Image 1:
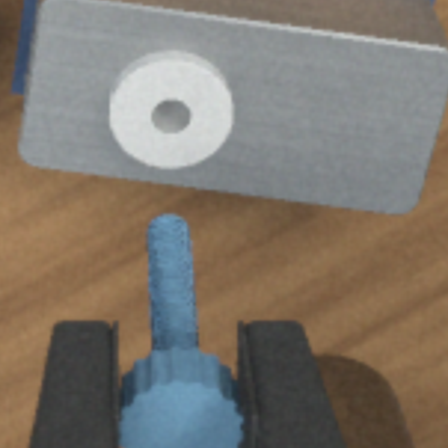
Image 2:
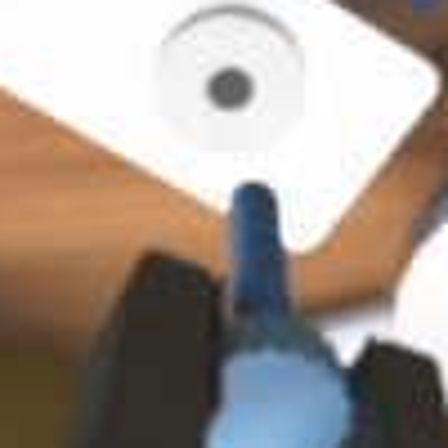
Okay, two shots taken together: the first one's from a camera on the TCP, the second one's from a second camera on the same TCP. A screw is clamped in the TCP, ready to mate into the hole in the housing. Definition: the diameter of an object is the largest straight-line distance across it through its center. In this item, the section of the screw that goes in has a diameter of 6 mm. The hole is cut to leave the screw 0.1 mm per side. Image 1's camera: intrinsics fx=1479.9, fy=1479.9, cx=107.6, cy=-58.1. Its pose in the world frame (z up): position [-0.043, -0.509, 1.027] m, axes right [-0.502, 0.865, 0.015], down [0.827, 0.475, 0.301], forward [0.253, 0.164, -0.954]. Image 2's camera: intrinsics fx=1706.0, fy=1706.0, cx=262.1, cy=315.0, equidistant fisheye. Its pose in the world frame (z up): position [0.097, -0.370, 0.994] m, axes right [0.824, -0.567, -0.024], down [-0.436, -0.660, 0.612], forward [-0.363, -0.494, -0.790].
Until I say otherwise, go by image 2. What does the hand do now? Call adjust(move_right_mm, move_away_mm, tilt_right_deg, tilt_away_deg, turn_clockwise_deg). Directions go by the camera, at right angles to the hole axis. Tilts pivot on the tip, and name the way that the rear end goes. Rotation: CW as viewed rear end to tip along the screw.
adjust(-1.9, 0.4, 0, 0, 0)
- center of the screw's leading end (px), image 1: [168, 231]
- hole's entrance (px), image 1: [171, 116]
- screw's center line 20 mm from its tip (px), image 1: [174, 324]
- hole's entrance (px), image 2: [230, 89]
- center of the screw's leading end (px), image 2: [253, 200]
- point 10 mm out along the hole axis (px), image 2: [232, 125]
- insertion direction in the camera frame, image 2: [-0.04, -0.54, 0.84]
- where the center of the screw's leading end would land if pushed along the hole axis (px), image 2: [245, 85]
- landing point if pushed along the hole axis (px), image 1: [161, 123]
